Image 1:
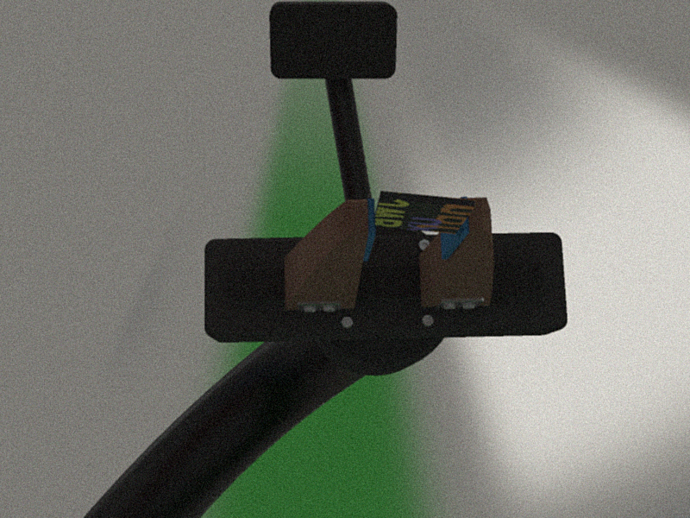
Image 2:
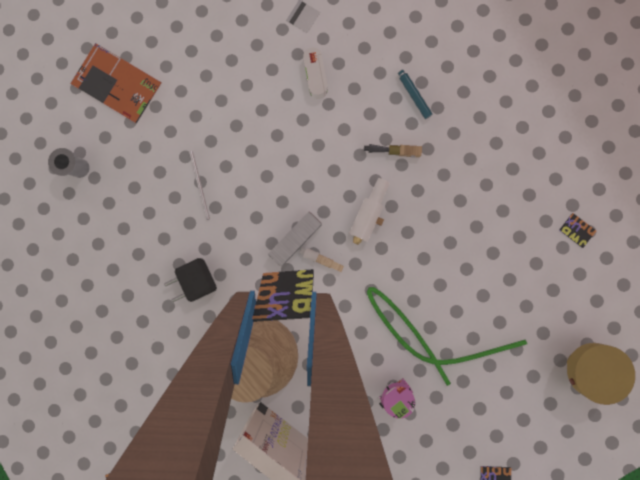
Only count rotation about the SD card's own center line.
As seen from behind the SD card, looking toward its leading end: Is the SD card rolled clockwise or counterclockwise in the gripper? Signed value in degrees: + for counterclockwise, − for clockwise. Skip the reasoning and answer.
7
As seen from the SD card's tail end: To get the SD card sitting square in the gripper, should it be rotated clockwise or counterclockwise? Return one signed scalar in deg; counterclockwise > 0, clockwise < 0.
-7
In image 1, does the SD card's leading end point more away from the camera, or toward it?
toward
